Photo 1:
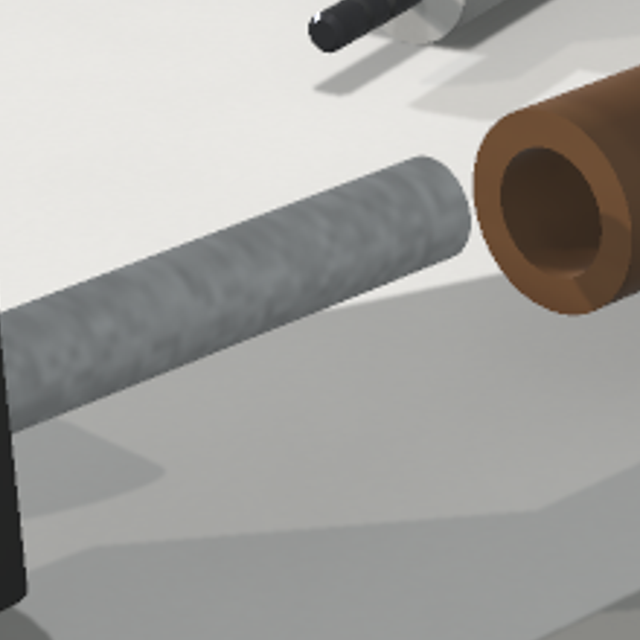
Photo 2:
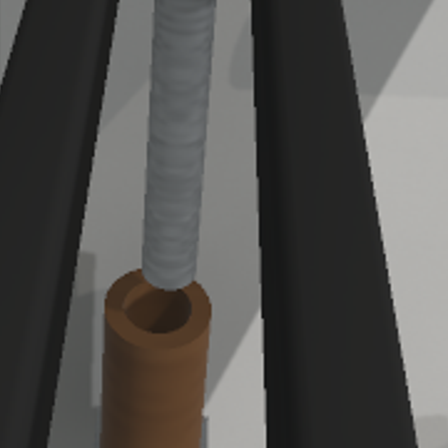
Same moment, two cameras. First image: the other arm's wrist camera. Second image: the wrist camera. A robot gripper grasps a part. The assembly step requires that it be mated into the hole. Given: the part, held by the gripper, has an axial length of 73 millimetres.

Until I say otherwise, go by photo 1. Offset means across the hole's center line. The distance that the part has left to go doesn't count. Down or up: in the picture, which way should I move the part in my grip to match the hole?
down
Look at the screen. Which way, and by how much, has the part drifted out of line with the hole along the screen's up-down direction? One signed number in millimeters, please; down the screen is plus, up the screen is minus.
-3.1 mm
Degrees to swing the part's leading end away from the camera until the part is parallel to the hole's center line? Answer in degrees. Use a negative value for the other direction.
0
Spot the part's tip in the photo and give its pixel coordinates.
[432, 207]
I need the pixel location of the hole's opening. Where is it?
[550, 212]
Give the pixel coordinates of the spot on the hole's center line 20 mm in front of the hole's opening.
[323, 302]
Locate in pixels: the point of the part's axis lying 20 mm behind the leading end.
[193, 300]
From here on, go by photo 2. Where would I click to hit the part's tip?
[168, 269]
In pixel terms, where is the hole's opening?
[157, 306]
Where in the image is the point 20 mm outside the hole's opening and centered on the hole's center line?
[164, 187]
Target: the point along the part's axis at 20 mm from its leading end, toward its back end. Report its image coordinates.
[176, 141]
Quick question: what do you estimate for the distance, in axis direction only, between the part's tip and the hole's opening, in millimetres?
9.5
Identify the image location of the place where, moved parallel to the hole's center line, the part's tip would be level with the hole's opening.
[165, 324]
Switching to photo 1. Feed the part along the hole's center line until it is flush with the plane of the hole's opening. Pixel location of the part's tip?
[537, 167]
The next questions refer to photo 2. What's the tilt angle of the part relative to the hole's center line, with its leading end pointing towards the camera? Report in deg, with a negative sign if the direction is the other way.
0
